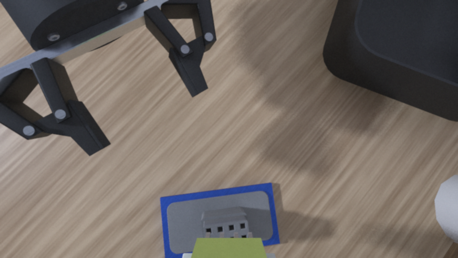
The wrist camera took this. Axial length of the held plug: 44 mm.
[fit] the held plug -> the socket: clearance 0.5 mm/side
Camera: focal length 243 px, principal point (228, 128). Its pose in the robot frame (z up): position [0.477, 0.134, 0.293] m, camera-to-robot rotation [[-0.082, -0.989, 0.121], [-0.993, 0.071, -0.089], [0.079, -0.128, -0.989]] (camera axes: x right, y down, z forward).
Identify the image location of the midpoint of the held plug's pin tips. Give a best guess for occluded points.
(229, 241)
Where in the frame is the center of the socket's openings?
(226, 234)
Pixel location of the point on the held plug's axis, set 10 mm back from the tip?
(229, 249)
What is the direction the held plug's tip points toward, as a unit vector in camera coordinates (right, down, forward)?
[0.00, 0.03, 1.00]
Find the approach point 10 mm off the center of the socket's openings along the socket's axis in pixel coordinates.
(227, 239)
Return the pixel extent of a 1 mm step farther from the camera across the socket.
1.5
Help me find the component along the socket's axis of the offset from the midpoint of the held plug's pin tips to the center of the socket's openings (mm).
28.3
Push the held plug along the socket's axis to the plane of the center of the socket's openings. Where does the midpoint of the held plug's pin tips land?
(225, 227)
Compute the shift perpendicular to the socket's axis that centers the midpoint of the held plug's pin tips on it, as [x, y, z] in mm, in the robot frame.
[-4.6, -0.3, 0.0]
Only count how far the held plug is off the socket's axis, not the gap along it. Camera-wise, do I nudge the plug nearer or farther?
farther
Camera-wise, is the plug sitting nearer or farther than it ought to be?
nearer
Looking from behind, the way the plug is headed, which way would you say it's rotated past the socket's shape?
Clockwise.
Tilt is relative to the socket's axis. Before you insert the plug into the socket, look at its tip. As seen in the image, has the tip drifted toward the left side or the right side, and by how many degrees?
The right side, 6 degrees
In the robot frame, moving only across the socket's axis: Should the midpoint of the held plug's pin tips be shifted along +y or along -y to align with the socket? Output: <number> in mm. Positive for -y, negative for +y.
0.3
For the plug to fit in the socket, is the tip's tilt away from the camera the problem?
No
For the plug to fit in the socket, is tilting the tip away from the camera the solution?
Yes
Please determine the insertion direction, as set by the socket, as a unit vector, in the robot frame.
[0.00, 0.00, -1.00]
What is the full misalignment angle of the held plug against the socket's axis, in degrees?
7
